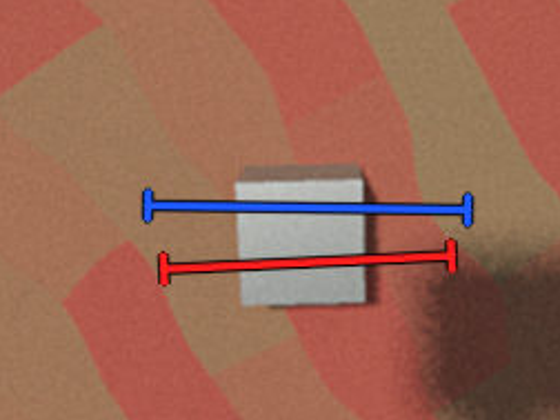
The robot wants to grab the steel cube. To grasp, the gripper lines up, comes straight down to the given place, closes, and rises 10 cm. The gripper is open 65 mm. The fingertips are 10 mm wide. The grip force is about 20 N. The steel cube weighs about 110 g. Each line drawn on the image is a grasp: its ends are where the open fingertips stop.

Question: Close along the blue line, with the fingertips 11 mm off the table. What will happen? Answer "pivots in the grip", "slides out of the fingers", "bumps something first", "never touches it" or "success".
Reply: success
